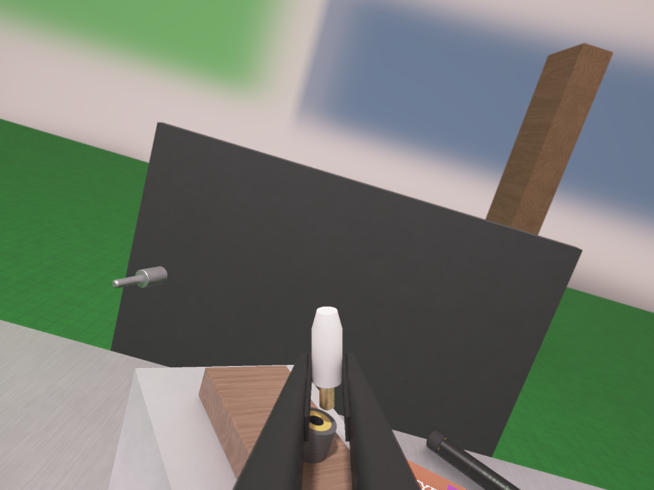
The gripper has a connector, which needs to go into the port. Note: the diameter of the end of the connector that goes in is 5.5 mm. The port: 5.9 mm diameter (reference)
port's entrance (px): (316, 420)
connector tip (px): (327, 407)
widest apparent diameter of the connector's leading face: 11 px
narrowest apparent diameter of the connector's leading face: 6 px
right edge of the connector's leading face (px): (332, 407)
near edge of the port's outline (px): (314, 425)
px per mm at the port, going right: 2.8
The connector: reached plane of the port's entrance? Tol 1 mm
no
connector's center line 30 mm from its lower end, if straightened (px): (351, 333)
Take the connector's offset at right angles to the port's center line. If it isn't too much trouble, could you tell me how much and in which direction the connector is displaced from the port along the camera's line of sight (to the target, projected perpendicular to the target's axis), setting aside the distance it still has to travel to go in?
1.0 mm away from the camera
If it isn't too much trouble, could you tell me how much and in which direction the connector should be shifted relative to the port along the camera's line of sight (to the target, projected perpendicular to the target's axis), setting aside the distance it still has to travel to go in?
1.0 mm toward the camera
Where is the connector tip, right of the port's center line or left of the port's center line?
right
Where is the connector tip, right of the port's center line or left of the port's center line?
right
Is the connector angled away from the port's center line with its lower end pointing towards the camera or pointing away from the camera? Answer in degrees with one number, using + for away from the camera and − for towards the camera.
4
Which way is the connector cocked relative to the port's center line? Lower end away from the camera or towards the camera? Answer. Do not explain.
away
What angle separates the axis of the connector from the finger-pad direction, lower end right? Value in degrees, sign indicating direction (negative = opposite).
0
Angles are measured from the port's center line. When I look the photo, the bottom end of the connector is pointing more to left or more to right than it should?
right
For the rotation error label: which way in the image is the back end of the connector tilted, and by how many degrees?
Left, 16°
